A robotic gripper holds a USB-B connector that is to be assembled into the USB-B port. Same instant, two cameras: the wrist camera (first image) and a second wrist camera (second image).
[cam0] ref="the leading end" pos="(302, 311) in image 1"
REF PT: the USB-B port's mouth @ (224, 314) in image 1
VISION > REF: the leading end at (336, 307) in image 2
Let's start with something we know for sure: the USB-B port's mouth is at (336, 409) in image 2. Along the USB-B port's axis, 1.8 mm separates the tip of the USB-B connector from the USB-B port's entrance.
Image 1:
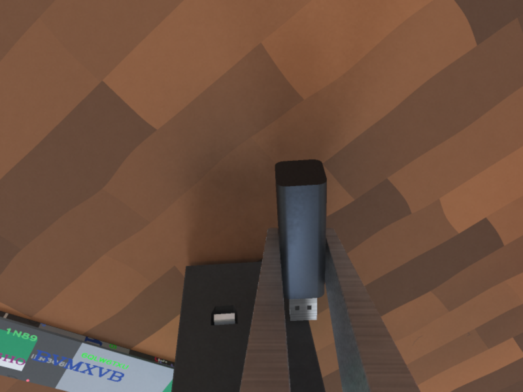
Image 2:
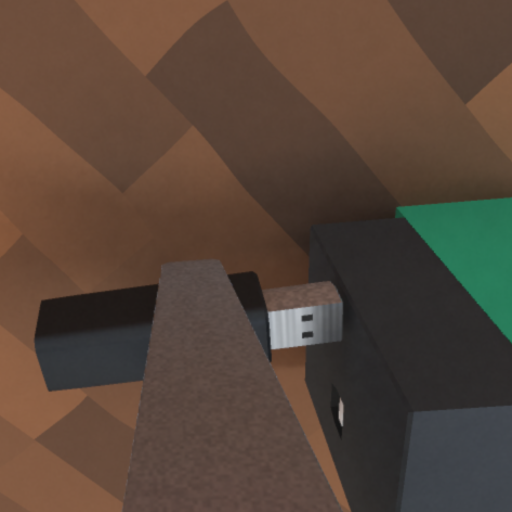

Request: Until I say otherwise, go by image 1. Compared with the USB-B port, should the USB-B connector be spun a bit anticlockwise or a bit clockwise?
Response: anticlockwise
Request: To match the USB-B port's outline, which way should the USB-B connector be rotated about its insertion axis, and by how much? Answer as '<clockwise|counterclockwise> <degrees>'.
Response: counterclockwise 5
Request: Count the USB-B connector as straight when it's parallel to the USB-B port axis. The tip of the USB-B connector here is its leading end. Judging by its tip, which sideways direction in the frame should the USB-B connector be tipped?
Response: Left
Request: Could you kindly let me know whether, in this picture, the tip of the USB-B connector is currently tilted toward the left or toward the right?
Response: The tip is tilted toward the right.
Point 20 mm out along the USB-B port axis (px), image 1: (220, 266)
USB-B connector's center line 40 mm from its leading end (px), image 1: (300, 203)
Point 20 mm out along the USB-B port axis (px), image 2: (228, 416)
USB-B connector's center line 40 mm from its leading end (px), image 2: (98, 338)
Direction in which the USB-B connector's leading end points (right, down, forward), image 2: [0.99, -0.14, -0.08]
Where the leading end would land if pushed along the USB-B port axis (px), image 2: (347, 306)
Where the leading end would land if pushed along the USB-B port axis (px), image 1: (302, 315)
